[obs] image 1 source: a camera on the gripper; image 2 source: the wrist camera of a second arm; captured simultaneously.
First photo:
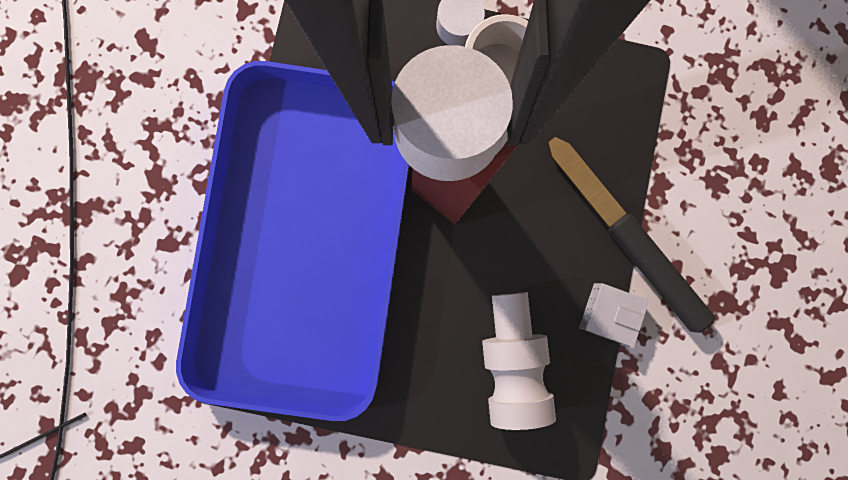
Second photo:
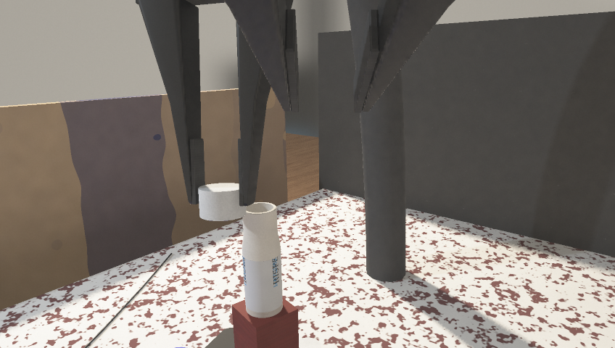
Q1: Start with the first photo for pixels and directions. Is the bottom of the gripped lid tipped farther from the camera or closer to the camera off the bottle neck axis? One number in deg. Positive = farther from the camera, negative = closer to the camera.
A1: -6

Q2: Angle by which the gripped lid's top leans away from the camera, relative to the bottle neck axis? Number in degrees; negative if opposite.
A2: 6
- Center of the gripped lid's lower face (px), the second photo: [223, 215]
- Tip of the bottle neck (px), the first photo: [506, 54]

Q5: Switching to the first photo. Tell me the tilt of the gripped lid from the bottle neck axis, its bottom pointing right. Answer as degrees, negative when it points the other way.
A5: 3
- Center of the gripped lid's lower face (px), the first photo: [448, 129]
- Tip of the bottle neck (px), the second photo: [259, 207]
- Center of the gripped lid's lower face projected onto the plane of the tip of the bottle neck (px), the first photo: [447, 131]

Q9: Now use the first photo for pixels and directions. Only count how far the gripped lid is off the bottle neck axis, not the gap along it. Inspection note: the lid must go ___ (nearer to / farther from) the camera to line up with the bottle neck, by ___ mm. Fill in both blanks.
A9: Farther from, 23.7 mm

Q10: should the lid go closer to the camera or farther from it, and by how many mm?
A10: farther from the camera, 23.7 mm
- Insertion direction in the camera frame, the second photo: [0.02, 0.96, 0.28]
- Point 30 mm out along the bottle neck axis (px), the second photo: [256, 160]
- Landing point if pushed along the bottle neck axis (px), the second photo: [223, 217]
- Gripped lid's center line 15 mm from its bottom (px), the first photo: [451, 104]
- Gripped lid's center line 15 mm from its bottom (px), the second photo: [222, 189]

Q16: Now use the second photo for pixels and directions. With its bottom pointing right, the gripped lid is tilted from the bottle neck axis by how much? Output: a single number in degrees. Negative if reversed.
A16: -2

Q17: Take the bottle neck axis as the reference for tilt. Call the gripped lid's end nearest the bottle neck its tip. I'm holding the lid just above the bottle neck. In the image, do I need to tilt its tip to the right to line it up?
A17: Yes
